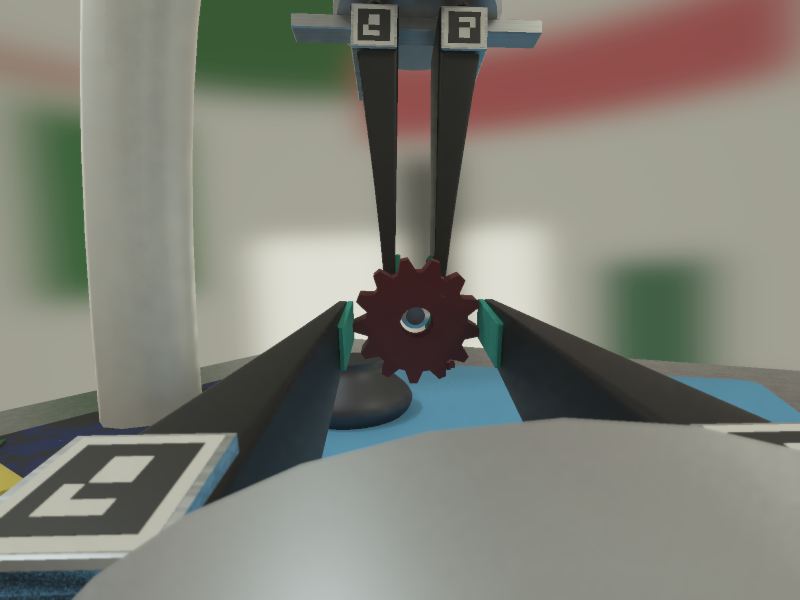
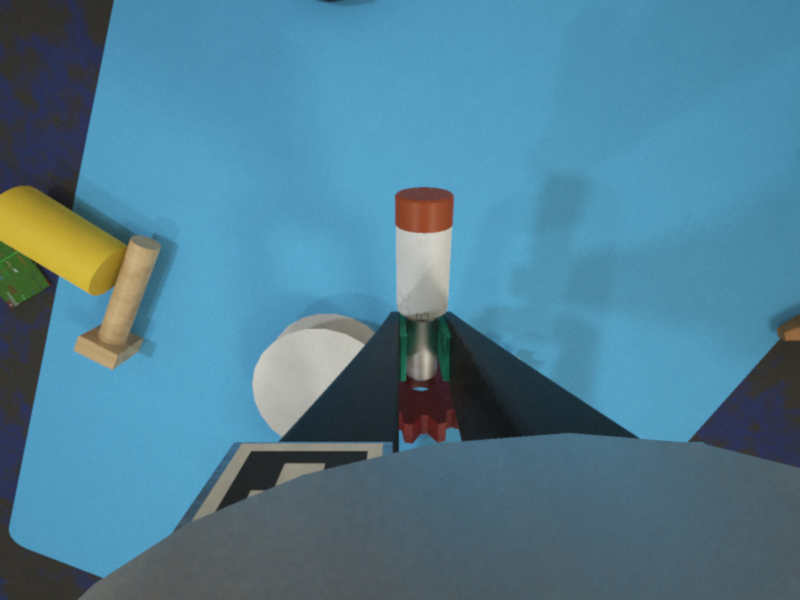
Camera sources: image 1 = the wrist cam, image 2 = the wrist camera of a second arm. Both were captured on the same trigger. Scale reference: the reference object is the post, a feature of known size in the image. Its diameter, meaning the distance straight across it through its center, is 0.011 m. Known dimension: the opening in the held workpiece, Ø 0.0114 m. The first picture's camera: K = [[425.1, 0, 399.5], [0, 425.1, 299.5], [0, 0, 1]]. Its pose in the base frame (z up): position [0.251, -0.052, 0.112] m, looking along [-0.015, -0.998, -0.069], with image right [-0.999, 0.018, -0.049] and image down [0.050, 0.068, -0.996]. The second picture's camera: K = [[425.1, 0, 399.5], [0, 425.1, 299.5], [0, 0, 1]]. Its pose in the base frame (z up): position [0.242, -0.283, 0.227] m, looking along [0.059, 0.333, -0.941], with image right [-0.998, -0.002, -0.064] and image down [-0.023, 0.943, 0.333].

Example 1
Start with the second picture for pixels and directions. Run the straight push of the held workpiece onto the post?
Yes. It's lined up and straight, so push it straight on.
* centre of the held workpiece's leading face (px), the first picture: [415, 317]
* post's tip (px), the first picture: [415, 315]
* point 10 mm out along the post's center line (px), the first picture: [417, 323]
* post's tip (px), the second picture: [420, 374]
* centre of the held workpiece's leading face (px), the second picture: [420, 379]
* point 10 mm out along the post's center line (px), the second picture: [420, 396]
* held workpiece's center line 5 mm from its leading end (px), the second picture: [420, 390]
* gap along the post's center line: 2.3 mm
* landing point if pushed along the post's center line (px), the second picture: [420, 374]
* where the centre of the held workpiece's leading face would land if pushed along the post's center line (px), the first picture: [415, 315]
